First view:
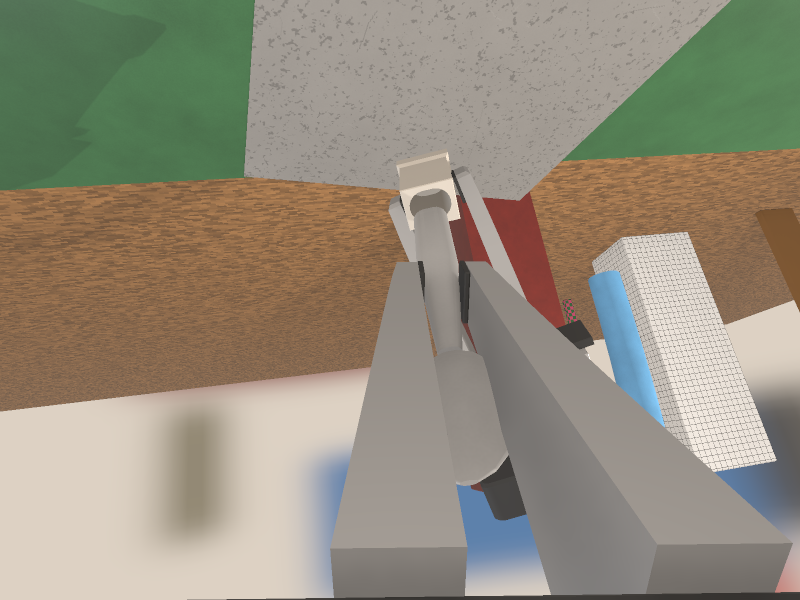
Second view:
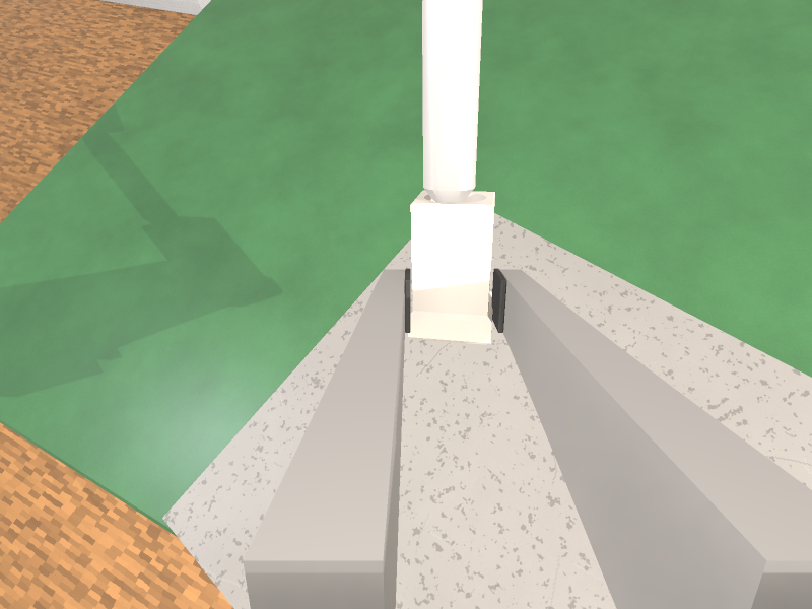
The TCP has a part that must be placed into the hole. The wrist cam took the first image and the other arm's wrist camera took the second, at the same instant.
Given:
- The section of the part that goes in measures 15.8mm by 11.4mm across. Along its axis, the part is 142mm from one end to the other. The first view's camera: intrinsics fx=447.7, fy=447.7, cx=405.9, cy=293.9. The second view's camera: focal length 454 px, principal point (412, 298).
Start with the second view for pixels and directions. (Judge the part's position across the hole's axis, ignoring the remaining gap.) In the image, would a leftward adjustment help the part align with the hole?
No
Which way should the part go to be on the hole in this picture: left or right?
right
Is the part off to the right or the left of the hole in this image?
The left
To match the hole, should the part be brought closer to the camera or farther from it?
Farther
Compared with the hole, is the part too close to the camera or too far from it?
Too close
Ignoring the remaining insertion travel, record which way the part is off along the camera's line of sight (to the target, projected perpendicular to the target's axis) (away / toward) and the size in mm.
Toward, 5.0 mm
